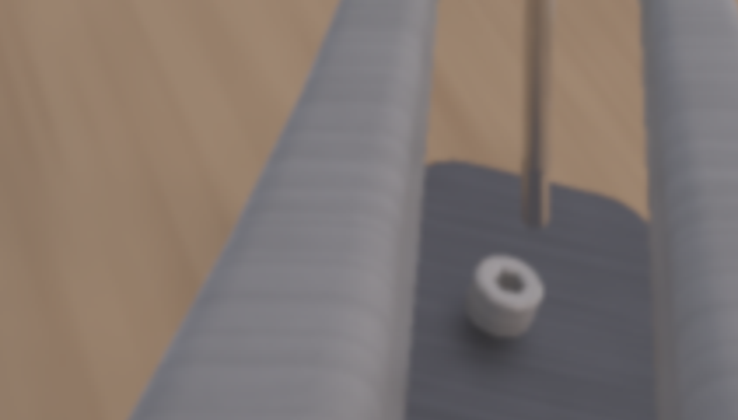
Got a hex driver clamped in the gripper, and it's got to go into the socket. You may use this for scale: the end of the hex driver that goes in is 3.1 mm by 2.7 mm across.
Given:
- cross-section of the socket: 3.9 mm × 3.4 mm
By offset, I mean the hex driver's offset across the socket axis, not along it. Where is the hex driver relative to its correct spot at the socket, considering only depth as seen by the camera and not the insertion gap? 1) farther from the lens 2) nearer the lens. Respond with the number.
2
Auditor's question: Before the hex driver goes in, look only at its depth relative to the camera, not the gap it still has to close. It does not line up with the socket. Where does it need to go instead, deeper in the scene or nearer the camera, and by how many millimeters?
Deeper in the scene, 2.8 mm
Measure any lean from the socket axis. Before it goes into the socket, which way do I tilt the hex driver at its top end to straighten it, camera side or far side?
Far side
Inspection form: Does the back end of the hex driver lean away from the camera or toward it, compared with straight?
The back end leans 15.3° toward the camera.
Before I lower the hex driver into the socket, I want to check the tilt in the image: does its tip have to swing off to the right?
No
